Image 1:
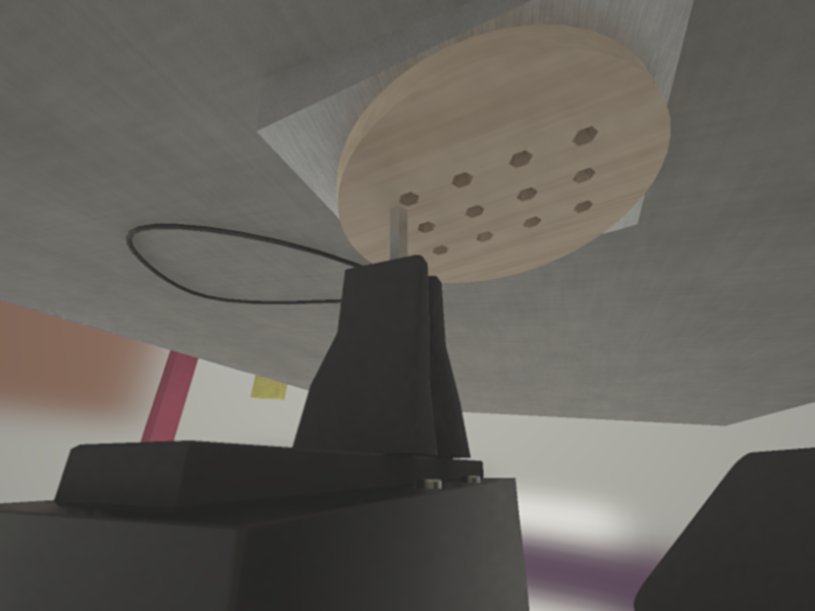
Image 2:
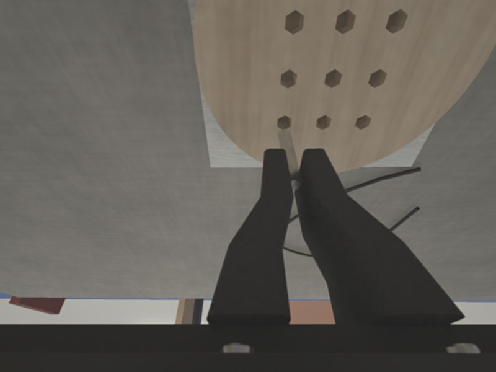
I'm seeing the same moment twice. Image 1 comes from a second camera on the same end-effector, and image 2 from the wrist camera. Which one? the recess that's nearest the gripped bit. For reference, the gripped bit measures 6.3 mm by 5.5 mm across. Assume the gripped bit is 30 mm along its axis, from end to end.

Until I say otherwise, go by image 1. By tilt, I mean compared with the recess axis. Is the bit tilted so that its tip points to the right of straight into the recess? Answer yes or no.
yes
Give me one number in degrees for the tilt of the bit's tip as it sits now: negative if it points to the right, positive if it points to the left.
-6°
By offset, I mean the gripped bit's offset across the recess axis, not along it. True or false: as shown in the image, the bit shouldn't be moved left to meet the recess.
True
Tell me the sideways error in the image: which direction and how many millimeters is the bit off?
Left, 3.8 mm
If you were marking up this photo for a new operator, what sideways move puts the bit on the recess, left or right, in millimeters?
Right, 3.8 mm
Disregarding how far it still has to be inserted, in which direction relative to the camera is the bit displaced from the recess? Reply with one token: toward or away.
away
